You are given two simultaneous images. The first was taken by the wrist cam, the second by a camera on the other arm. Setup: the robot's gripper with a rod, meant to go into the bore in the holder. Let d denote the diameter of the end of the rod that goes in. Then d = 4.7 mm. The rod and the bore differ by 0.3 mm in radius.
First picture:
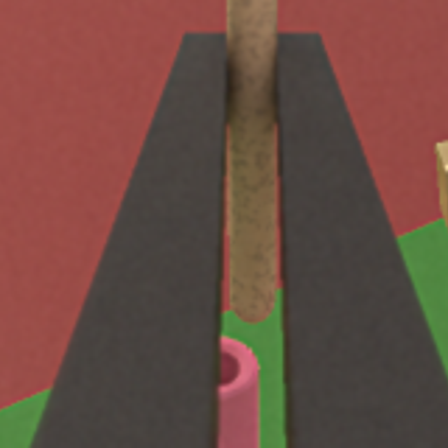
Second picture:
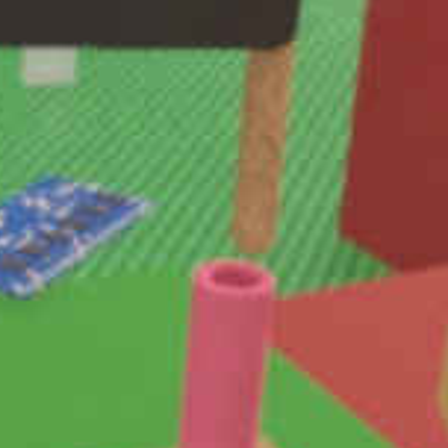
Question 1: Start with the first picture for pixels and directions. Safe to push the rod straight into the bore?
No. Move the rod 4 mm left and 2 mm towards the camera. Then push it straight in.
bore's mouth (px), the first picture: (214, 364)
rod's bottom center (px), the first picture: (252, 317)
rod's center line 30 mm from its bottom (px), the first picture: (251, 58)
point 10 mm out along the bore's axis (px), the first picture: (214, 282)
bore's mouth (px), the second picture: (234, 275)
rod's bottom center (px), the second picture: (251, 253)
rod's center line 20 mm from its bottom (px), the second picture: (268, 72)
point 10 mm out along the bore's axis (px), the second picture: (242, 191)
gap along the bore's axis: 4 mm
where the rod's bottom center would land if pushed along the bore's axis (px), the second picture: (247, 291)
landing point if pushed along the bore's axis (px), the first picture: (252, 353)
